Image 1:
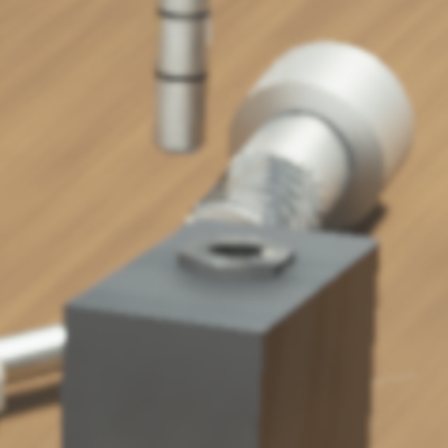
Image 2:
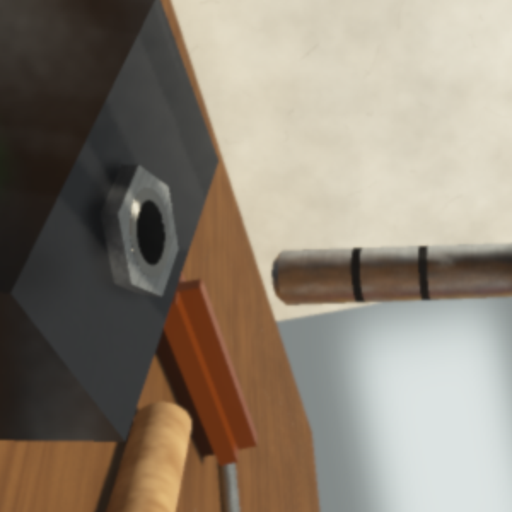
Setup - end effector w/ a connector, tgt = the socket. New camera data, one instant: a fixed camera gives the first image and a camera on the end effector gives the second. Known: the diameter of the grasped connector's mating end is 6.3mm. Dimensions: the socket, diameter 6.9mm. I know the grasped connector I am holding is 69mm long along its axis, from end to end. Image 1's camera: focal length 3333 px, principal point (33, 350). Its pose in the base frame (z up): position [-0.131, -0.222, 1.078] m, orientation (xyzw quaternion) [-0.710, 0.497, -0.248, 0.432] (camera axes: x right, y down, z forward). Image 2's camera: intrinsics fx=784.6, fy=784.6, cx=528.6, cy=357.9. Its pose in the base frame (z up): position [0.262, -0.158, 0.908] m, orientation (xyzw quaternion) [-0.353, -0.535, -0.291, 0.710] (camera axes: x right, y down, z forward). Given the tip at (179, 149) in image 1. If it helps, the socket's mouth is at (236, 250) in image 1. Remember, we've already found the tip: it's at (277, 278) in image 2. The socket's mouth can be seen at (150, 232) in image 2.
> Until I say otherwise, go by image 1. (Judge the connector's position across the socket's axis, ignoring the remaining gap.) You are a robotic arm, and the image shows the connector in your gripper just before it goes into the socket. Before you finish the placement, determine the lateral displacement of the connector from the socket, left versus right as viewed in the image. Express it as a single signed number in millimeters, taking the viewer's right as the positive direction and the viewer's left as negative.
-7.2 mm

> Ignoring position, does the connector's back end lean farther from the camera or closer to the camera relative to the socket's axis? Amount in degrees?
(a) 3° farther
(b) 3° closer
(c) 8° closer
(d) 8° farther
b

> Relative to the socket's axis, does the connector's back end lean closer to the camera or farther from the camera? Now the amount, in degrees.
closer, 3°

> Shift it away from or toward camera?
Toward

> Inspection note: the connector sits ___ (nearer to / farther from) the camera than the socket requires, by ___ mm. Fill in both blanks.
Farther from, 2.1 mm
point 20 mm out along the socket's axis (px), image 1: (242, 85)
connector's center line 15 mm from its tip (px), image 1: (183, 26)
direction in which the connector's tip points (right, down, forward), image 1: [-0.02, 0.94, 0.35]
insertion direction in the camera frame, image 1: [-0.02, 0.96, 0.29]
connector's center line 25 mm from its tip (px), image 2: (493, 270)
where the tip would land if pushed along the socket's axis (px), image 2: (175, 276)
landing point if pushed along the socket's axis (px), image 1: (176, 243)
